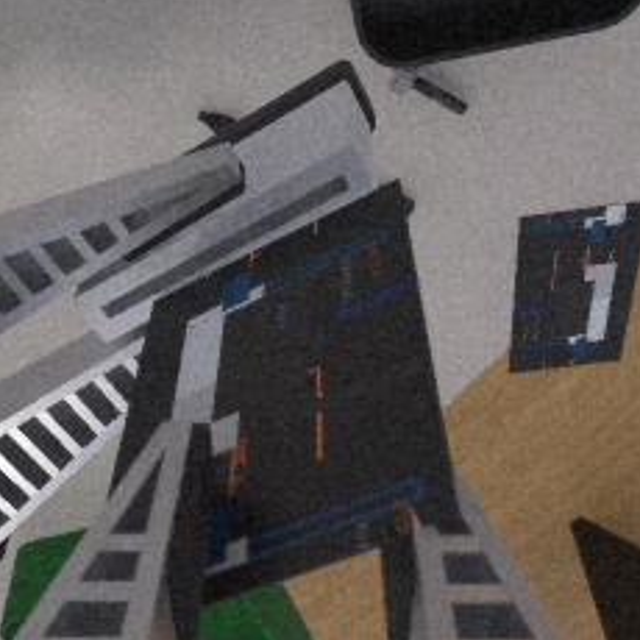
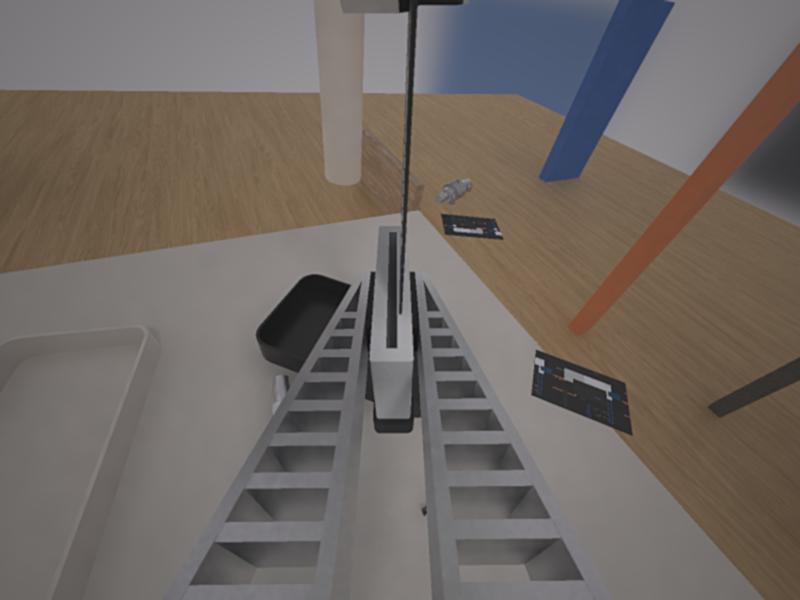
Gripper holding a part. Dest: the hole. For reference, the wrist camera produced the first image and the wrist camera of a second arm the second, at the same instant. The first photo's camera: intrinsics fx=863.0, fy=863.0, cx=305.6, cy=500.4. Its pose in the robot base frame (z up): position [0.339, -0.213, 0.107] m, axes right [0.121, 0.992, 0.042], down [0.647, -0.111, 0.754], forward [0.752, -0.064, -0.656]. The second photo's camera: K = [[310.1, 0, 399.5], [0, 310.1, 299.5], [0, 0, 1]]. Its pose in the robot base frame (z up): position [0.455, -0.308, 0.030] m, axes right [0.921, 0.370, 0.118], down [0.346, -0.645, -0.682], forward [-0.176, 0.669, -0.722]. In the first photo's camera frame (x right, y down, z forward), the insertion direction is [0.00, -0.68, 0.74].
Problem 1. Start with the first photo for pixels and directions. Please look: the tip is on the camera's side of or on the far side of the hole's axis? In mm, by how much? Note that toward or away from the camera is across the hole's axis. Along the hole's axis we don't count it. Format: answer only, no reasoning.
3.7 mm to the camera's side
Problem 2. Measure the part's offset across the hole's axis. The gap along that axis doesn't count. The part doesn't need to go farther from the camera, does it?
Yes, it does.
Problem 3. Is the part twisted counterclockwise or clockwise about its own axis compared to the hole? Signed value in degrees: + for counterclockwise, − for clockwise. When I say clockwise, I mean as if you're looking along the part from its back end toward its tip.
-1
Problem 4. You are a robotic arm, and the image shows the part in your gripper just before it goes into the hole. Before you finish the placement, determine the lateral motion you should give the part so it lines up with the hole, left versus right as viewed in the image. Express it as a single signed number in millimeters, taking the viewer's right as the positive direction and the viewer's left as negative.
-9.7 mm
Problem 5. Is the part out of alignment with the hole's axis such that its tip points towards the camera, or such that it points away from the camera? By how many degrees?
2 degrees towards
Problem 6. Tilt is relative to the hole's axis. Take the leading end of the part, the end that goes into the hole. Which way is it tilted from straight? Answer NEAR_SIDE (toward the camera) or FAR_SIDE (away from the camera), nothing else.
NEAR_SIDE
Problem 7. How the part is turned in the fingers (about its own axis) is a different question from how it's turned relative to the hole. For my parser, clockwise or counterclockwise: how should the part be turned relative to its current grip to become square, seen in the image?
clockwise
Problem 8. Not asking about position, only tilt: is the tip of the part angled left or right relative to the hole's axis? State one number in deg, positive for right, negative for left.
0
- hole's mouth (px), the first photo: [218, 251]
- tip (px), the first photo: [270, 244]
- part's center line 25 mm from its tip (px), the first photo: [266, 315]
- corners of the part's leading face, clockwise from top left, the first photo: [159, 297], [391, 181], [393, 185], [161, 301]
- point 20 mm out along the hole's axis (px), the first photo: [210, 303]
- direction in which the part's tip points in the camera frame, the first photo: [0.00, -0.70, 0.71]
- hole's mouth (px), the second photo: [392, 279]
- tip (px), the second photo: [401, 257]
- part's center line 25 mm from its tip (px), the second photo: [404, 190]
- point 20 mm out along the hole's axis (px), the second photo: [391, 227]
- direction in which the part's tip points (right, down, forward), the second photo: [-0.03, 0.69, 0.73]
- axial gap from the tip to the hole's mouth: 1.4 mm
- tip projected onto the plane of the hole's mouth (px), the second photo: [401, 260]
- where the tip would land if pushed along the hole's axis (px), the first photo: [270, 240]
